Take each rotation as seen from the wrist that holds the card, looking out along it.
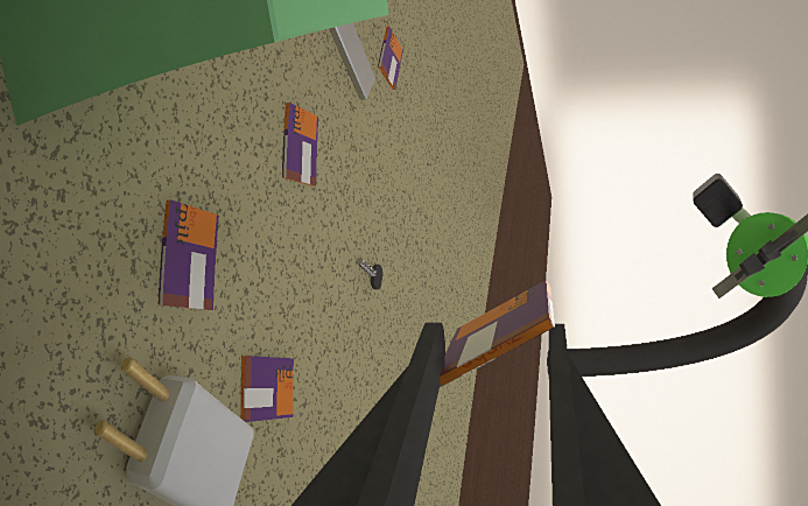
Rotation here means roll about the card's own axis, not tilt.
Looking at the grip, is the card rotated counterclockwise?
yes

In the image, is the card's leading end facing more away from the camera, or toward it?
away
